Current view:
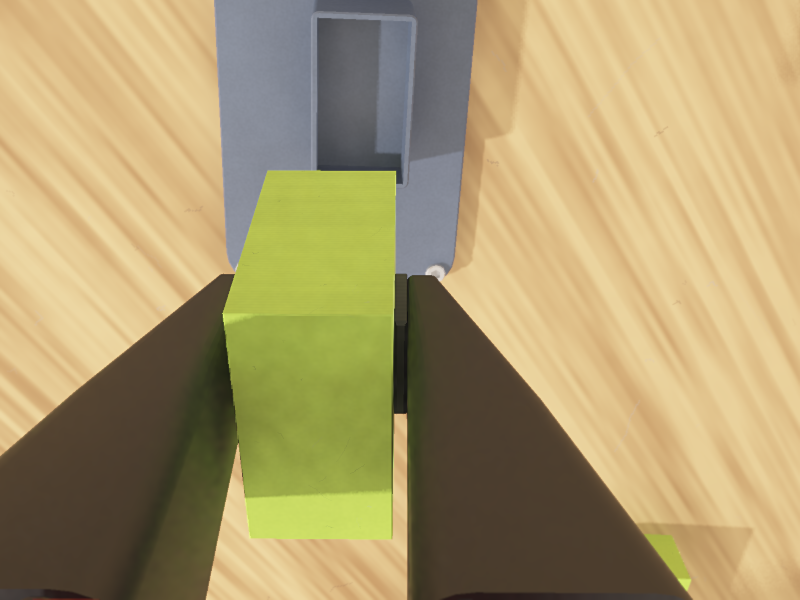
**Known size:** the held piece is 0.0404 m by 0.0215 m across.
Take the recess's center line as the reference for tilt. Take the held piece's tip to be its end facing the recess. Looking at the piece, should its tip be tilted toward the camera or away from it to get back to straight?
away
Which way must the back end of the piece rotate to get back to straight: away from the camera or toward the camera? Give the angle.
Toward the camera, 3°
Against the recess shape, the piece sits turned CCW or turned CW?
CCW
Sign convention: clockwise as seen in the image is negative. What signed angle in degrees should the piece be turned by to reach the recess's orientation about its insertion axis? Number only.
-3
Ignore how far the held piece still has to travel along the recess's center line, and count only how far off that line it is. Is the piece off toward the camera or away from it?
away
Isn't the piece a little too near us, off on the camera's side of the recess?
No
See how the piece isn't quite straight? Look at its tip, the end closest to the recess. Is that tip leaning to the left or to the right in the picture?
Right
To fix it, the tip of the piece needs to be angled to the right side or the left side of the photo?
It needs to be angled to the left side.
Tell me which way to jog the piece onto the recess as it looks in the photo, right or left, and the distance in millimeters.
Right, 5.7 millimeters
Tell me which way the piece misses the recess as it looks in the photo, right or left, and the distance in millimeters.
Left, 5.7 millimeters
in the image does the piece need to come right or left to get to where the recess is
right
